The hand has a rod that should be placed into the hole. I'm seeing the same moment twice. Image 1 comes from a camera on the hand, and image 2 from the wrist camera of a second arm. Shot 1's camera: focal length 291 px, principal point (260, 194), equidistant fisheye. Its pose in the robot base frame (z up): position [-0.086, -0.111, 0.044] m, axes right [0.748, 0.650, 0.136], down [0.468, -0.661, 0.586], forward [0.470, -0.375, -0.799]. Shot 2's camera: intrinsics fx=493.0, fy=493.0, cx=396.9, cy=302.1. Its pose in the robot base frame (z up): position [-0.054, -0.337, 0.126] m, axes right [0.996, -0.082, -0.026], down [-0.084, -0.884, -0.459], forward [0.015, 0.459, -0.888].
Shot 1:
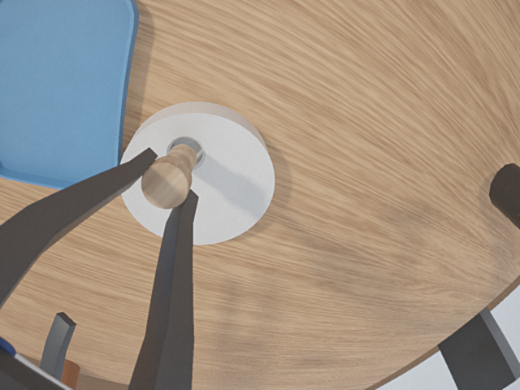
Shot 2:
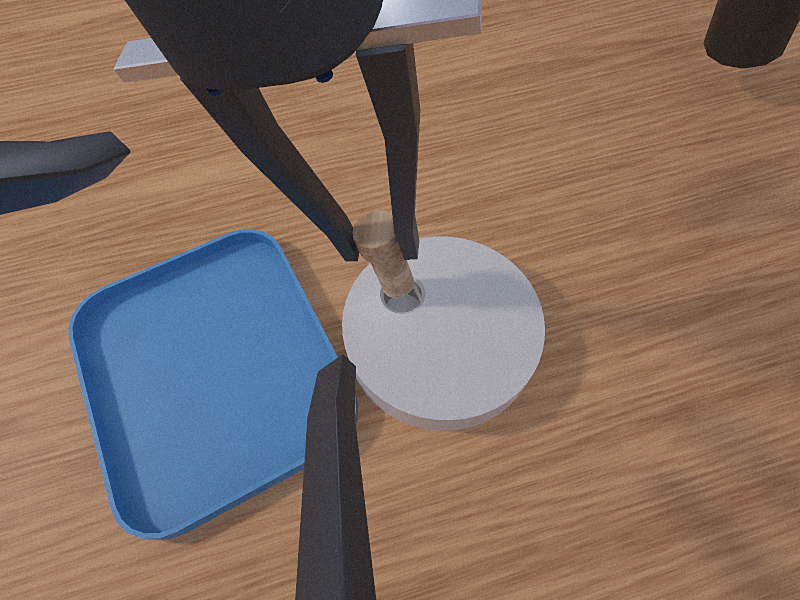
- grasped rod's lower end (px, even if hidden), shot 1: (183, 157)
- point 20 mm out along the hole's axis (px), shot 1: (183, 169)
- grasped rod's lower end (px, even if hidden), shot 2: (399, 286)
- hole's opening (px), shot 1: (185, 154)
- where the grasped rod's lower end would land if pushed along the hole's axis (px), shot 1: (184, 152)
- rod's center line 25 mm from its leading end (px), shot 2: (388, 260)
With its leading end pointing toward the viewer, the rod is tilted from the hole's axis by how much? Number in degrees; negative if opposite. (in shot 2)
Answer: 6.3
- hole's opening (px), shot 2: (402, 293)
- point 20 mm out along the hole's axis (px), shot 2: (402, 276)
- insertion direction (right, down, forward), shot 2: [0.03, 0.46, 0.89]
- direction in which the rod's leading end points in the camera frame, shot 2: [0.23, 0.53, 0.81]
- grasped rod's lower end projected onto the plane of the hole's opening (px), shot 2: (399, 292)
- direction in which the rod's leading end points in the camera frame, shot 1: [-0.06, -0.40, 0.91]
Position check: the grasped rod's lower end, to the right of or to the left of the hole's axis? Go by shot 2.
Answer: left
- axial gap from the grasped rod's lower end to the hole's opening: 8 mm
